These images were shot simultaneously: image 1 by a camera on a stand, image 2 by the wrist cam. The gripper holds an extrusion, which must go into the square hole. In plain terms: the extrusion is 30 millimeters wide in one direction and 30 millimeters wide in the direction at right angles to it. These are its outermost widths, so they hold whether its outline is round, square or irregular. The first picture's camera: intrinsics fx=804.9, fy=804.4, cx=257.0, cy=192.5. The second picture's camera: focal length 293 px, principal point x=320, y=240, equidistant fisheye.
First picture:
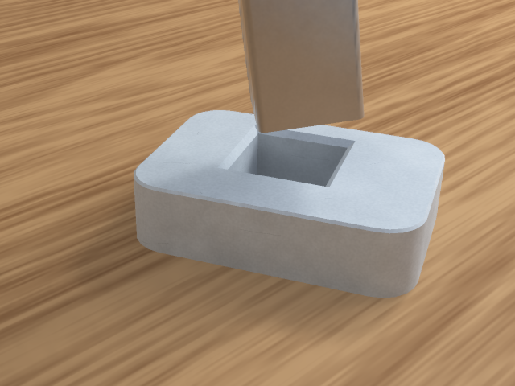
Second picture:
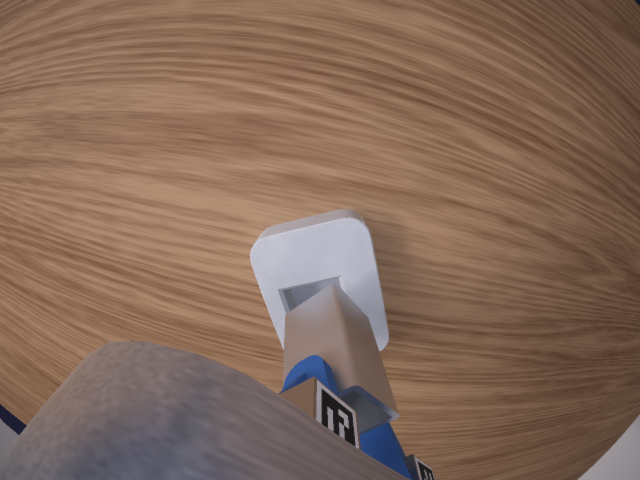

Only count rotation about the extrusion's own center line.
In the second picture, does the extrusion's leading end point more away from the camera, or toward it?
away
